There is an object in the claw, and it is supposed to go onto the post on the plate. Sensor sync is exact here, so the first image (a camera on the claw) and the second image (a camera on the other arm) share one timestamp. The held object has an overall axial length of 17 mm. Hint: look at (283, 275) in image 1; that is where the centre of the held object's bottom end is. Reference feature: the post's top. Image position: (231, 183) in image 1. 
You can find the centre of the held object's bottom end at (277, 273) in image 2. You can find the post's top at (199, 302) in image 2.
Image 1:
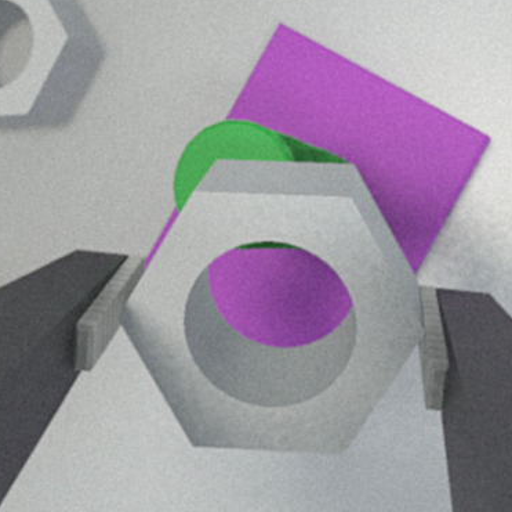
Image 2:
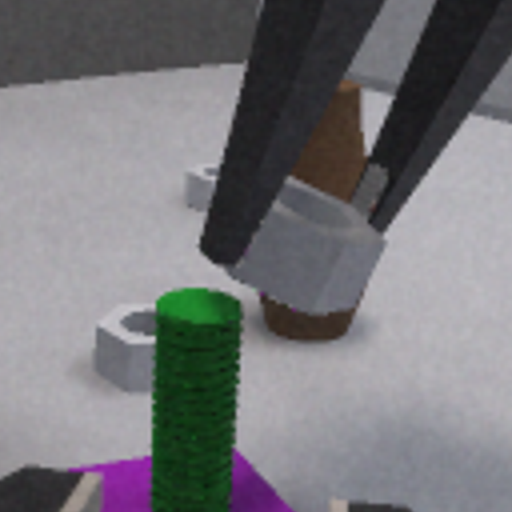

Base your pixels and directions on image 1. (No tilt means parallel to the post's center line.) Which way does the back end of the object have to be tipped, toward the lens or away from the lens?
Away from the lens

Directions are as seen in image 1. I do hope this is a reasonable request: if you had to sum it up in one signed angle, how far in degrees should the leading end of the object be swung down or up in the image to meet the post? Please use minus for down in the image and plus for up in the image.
-17°

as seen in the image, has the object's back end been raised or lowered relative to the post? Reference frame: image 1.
it's been lowered.

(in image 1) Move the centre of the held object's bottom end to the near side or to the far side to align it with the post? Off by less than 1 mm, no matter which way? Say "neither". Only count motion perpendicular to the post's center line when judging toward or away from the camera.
Far side

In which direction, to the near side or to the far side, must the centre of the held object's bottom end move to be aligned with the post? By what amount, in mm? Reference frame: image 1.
11.1 mm to the far side

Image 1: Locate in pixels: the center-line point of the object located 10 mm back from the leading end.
(275, 303)

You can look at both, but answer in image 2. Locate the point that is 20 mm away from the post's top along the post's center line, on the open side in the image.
(204, 216)

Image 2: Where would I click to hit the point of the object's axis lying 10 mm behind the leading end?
(296, 234)

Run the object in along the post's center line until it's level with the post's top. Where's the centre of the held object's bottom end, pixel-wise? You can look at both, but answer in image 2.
(275, 305)

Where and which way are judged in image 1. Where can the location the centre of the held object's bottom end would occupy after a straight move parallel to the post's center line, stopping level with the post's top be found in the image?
(297, 274)

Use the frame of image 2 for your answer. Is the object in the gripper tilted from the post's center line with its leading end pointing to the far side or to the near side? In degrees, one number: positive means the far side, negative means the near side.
+1
